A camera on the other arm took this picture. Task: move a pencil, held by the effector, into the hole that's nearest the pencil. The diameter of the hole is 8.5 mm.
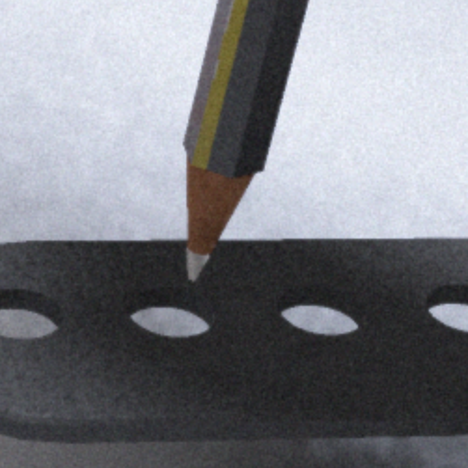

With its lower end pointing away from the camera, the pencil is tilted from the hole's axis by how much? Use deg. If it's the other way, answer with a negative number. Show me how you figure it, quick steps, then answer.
If it were straight, the pencil would be seen about 58° from end-on
It's seen about 61° from end-on
Its upper end leans 61 - 58 = 3° further from the camera, so its lower end points nearer to the camera
=> -3
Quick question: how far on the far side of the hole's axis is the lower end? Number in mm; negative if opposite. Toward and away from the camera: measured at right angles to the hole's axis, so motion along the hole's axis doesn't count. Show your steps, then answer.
Lower end at (192,278), hole at (171,311)
Gap along the axis ≈ 2.5 mm
Pushed straight in, it lands at (188,299)
Its miss has a component of 14.0 px further from the camera
Scale that way ≈ 5.65 px/mm
Offset = 14.0 / 5.65 = 2.5 mm
=> 2.5
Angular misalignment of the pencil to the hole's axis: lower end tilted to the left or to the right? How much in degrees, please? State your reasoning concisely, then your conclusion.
Lower end at (192,278)
20 mm back along its center line: (239,93)
If it were straight, that would be at (219,95)
The difference has a component of 19.7 px to the right
At about 10.92 px/mm, that's 19.7 / 10.92 = 1.8 mm
Its upper end leans asin(1.8 / 20) = 5° that way, so its lower end points to the left
=> left, 5 degrees
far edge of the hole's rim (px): (175,287)
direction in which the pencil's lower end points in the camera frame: [-0.17, 0.82, 0.54]
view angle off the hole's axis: 57 degrees
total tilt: 6 degrees
